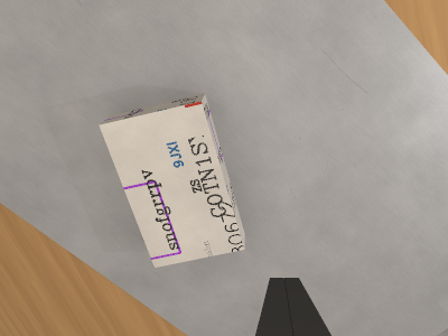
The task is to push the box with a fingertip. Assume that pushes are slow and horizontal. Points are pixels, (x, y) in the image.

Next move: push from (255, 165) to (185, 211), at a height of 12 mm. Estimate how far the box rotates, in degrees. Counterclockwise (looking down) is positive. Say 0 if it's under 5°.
-29
